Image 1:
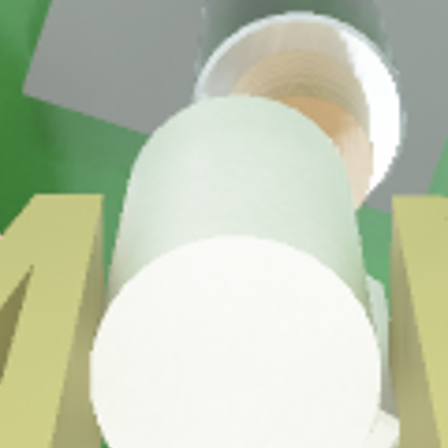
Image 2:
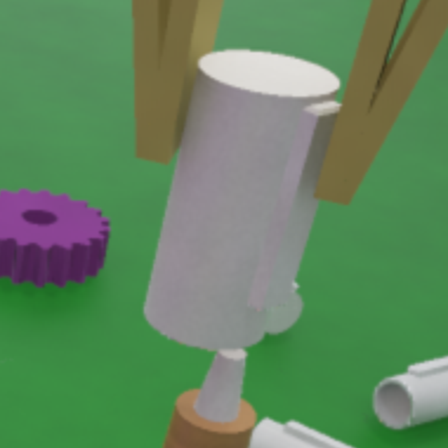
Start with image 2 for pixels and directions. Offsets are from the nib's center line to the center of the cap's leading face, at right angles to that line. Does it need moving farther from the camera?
No.
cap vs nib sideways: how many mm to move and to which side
5.1 mm, right
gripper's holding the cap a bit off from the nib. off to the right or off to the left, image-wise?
to the left
